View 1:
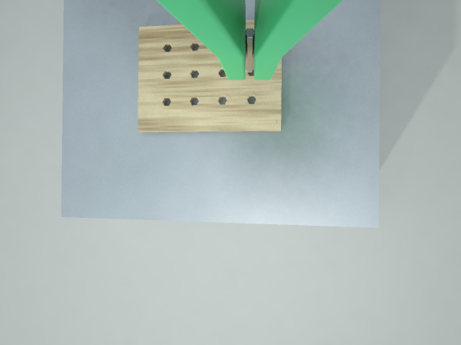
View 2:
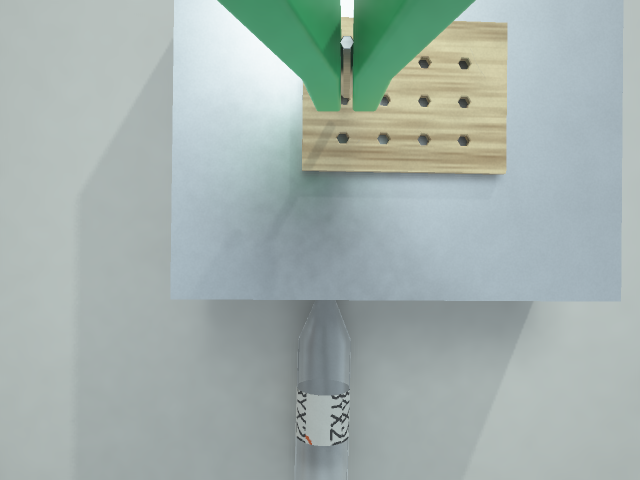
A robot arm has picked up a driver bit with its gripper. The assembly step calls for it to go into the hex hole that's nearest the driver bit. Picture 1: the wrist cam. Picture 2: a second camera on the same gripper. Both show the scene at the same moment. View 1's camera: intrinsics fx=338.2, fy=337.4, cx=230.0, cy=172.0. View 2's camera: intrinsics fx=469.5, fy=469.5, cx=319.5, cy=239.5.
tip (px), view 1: (249, 69)
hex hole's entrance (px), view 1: (251, 71)
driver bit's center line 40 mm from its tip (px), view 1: (249, 33)
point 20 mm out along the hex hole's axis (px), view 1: (247, 57)
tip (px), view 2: (346, 93)
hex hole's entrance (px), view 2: (343, 98)
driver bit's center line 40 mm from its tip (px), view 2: (347, 43)
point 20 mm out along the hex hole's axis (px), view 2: (349, 78)
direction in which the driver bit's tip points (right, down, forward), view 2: [0.05, 0.00, 1.00]
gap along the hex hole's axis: 5.0 mm
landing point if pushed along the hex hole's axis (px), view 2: (345, 98)
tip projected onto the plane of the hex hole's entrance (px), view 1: (250, 72)
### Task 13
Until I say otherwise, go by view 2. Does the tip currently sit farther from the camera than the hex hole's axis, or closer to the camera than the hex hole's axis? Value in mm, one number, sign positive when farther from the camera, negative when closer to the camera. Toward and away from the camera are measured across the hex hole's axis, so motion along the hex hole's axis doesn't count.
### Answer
+0.5
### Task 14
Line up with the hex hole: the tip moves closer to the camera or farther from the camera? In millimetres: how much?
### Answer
closer, 0.5 mm
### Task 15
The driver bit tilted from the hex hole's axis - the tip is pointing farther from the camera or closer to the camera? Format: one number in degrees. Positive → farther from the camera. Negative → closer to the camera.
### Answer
+1.9
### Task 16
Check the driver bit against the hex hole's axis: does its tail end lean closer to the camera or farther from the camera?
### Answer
closer
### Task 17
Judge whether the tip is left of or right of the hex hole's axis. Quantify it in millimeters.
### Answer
right, 0.5 mm
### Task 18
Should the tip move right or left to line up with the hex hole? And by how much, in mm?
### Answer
left, 0.5 mm
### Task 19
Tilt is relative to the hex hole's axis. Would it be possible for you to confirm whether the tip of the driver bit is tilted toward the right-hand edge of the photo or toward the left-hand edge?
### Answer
It is tilted toward the right-hand edge.
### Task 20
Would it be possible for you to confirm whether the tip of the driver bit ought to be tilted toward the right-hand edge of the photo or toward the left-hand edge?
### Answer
It ought to be tilted toward the left-hand edge.
